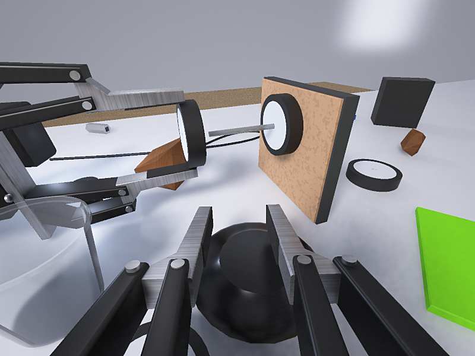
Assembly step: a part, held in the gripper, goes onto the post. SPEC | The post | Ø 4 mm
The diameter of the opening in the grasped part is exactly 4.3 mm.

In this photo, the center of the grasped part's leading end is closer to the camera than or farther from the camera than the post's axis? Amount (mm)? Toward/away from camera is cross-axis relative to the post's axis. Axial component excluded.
Hard to tell from this view: somewhere between 8.0 mm closer and 7.0 mm farther. I'd look again from closer, or from another side.
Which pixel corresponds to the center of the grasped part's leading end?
(198, 133)
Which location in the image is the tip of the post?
(209, 134)
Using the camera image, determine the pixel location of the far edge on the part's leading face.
(194, 134)
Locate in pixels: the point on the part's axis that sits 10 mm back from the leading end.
(184, 135)
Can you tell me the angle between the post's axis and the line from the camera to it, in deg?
78°
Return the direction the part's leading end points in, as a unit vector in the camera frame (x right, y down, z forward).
[0.94, -0.18, 0.30]
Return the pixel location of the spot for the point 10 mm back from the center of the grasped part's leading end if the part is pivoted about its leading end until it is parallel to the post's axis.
(184, 135)
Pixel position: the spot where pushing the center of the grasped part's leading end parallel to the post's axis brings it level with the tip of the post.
(207, 132)
